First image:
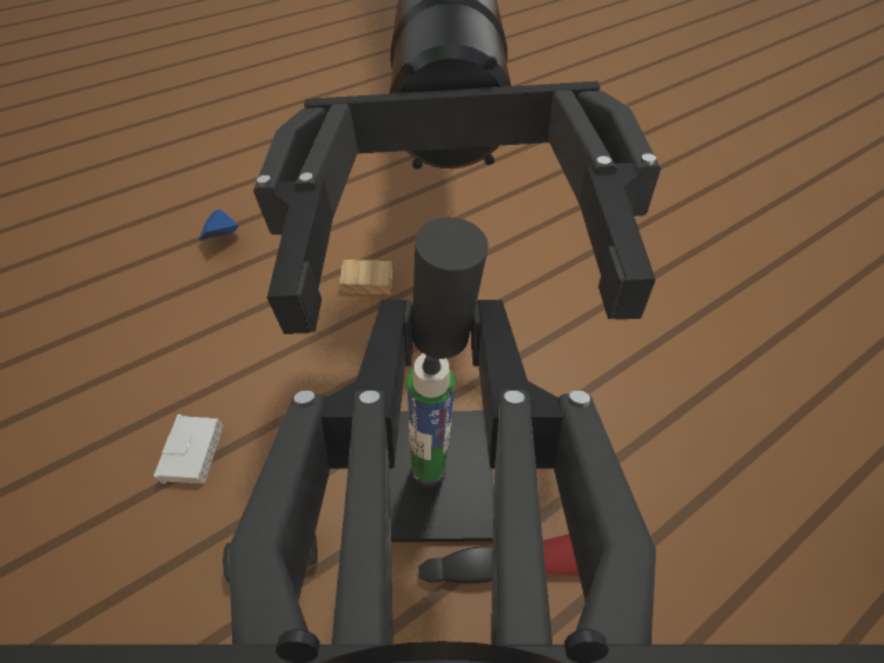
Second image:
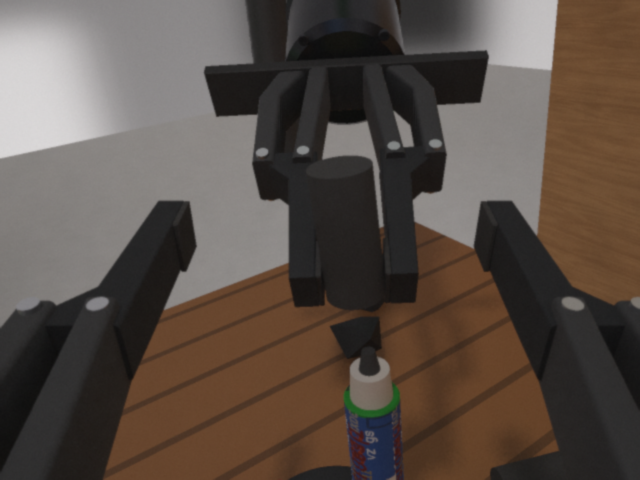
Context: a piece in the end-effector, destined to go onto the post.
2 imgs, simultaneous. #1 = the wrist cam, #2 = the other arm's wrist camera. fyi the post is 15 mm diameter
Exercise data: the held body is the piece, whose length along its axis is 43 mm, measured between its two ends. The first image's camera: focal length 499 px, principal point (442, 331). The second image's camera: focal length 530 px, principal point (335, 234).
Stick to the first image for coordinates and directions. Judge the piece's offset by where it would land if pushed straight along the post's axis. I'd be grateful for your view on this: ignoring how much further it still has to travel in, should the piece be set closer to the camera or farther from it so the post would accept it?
farther
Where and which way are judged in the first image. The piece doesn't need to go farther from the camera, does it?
Yes, it does.
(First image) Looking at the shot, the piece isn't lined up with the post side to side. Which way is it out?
Right
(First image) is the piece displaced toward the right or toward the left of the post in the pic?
toward the right
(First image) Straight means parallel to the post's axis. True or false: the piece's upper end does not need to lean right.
true
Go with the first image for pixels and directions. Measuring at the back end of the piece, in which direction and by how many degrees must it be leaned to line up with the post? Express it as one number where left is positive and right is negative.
+2°
